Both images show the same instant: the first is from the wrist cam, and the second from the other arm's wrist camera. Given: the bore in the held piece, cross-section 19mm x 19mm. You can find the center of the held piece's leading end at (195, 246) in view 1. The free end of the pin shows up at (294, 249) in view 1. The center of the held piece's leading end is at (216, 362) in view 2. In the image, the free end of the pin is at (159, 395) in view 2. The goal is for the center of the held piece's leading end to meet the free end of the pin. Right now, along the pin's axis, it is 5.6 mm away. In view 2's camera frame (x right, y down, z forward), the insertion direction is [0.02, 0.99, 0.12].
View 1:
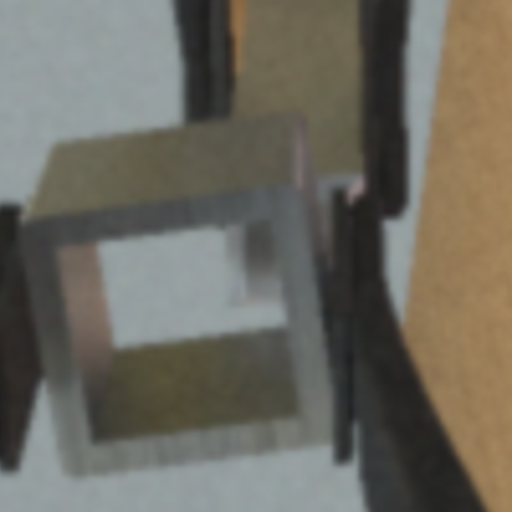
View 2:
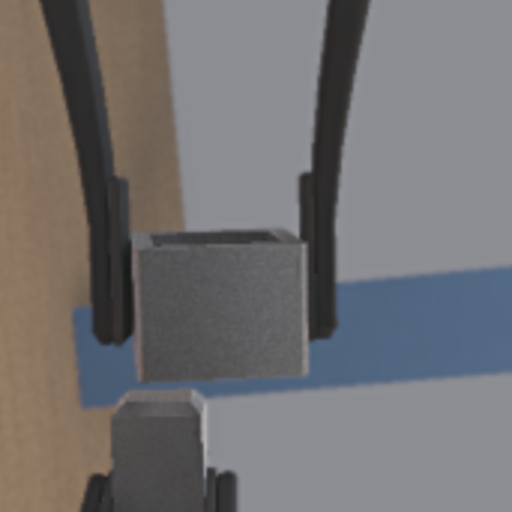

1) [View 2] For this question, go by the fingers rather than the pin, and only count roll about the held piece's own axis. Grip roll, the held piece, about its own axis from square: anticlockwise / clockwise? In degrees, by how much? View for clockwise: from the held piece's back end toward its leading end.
Anticlockwise, 7°

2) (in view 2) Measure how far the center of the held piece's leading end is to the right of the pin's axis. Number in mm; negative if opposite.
9.2

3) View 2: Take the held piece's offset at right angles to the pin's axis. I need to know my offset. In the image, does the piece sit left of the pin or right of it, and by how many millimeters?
Right of it, 9.2 mm

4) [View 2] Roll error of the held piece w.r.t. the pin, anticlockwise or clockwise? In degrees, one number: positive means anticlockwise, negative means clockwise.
7

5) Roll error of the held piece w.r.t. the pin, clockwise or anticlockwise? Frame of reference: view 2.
Anticlockwise

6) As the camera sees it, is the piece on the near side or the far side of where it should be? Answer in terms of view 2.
the near side

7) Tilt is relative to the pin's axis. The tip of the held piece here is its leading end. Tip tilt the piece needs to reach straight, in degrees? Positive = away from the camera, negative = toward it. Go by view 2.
-2°
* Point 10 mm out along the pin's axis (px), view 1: (291, 294)
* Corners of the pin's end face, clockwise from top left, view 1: (242, 203), (343, 201), (345, 294), (245, 296)
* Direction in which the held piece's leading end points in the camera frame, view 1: [-0.01, -0.21, 0.98]
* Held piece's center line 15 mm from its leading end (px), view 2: (214, 268)
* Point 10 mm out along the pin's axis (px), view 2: (157, 333)
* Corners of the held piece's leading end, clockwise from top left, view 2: (133, 351), (285, 344), (309, 376), (137, 384)
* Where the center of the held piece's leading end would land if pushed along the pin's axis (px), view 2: (217, 398)
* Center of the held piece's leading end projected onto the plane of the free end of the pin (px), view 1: (199, 222)
